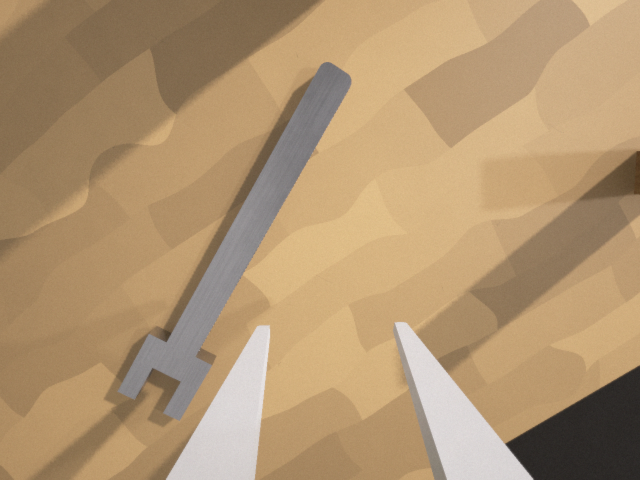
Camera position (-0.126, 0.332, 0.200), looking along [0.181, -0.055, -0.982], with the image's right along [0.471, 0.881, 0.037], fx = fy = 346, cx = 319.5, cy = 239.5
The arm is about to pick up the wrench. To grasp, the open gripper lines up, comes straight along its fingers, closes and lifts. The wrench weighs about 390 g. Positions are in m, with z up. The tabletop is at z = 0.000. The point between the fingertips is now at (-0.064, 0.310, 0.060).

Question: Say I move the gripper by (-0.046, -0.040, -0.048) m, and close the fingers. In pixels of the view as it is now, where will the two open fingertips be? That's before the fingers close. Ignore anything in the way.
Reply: (173, 255) and (271, 253)

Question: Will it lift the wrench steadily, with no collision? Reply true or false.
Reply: false
